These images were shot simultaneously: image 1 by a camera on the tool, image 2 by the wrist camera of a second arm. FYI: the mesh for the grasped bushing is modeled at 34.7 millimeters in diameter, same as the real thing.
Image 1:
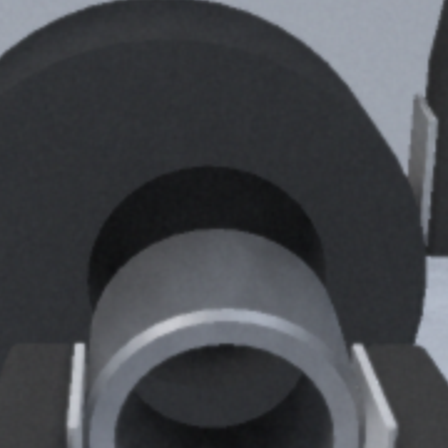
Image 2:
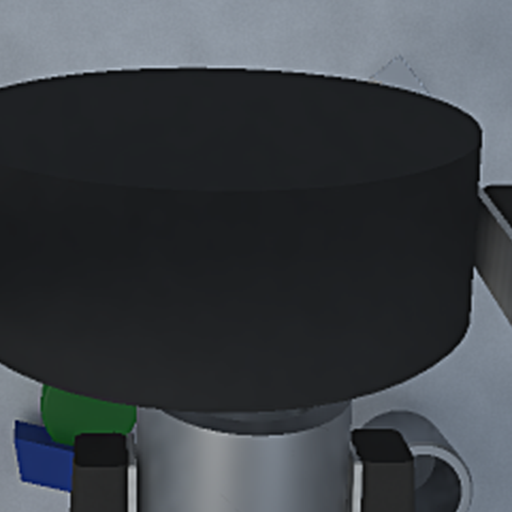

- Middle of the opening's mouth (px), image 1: (206, 280)
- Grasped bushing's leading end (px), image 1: (213, 344)
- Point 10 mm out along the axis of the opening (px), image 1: (210, 306)
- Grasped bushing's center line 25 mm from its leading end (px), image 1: (223, 437)
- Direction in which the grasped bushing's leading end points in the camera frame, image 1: [0.02, -0.39, 0.92]
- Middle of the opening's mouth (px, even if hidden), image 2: (248, 298)
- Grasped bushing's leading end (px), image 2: (244, 377)
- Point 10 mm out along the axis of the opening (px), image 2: (247, 358)
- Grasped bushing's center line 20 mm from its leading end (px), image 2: (239, 487)
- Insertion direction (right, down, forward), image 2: [0.00, -0.98, -0.20]
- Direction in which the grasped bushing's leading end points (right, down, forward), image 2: [0.02, -0.97, -0.23]
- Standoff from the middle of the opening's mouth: 15.1 mm
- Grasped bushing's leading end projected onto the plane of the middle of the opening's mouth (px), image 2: (246, 289)
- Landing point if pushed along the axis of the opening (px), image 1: (207, 302)
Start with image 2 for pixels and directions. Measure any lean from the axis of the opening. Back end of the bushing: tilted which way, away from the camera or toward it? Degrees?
Away from the camera, 2°
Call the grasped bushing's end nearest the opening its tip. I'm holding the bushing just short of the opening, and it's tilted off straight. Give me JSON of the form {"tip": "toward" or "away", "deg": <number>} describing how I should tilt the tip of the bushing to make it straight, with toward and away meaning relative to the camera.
{"tip": "away", "deg": 2}
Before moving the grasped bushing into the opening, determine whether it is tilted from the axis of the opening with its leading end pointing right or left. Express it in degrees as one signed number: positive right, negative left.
1
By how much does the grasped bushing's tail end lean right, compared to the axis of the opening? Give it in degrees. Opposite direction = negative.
-1
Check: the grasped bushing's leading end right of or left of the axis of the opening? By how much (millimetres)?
Left, 0.3 mm
